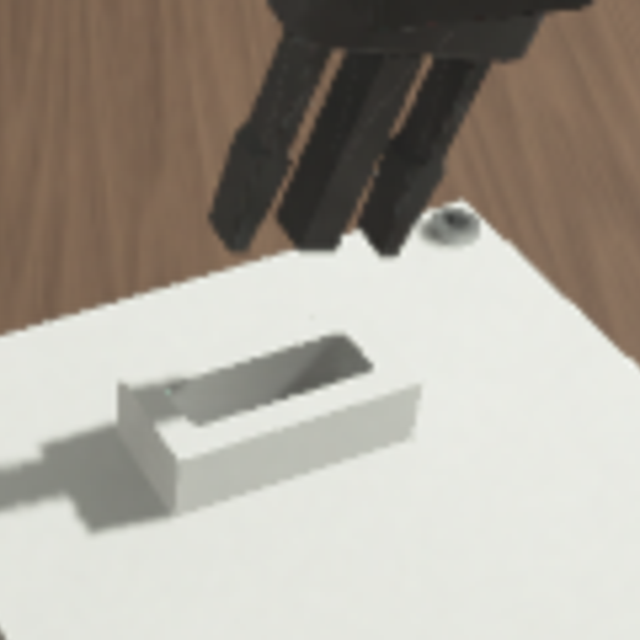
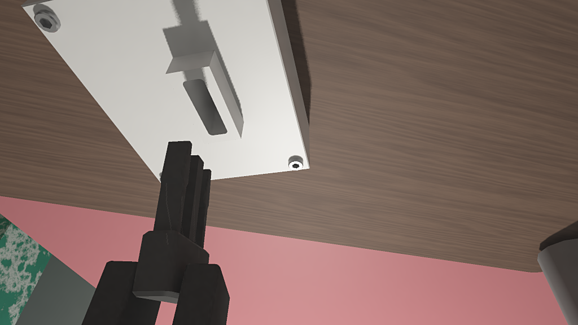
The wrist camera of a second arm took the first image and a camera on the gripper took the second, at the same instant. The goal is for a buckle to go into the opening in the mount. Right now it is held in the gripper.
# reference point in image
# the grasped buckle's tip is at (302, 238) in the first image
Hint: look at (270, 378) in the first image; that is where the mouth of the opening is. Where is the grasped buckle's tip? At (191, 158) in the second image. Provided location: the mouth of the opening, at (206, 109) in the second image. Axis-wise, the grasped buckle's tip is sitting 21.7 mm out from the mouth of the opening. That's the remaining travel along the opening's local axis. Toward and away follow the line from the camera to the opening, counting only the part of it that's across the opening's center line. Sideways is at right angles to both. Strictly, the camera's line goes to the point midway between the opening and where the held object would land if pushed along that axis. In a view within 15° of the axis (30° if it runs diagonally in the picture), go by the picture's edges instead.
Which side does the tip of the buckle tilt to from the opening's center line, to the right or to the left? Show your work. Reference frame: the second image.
Tip at (191, 158)
30 mm back along its center line: (178, 257)
If it were straight, that would be at (165, 247)
The difference has a component of 15.6 px to the right
At about 4.01 px/mm, that's 15.6 / 4.01 = 3.9 mm
Its tail end leans asin(3.9 / 30) = 7° that way, so its tip points to the left
Answer: Left

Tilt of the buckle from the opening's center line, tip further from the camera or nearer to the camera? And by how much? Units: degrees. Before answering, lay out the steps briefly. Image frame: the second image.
If it were straight, the buckle would be seen about 50° from end-on
It's seen about 64° from end-on
Its tail end leans 64 - 50 = 14° further from the camera, so its tip points nearer to the camera
Answer: Nearer, 14°

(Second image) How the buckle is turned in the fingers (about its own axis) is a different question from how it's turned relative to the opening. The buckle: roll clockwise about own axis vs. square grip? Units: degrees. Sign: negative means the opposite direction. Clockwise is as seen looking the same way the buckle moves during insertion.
-5

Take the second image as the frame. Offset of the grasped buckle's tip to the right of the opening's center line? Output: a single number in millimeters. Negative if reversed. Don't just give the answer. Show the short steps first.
Tip at (191, 158), opening at (206, 109)
Gap along the axis ≈ 21.7 mm
Pushed straight in, it lands at (205, 112)
Its miss has a component of 0.5 px to the left
Scale that way ≈ 2.99 px/mm
Offset = 0.5 / 2.99 = 0.2 mm
Answer: -0.2

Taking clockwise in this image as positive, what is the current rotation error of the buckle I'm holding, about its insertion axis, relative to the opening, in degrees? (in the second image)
+7°

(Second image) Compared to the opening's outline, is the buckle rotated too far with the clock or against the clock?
with

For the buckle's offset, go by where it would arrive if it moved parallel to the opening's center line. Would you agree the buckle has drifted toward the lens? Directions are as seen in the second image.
No
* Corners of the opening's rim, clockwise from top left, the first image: (161, 386), (343, 330), (378, 370), (192, 429)
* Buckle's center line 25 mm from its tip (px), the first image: (389, 43)
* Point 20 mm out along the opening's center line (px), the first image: (287, 247)
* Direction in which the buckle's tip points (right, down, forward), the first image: [-0.22, 0.81, 0.53]
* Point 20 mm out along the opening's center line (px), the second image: (194, 151)
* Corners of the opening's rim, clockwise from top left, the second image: (181, 81), (202, 78), (228, 133), (209, 135)
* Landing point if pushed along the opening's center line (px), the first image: (282, 380)

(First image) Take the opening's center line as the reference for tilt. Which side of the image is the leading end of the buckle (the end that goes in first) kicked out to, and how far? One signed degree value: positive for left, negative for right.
13°

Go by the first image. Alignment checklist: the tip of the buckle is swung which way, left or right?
left
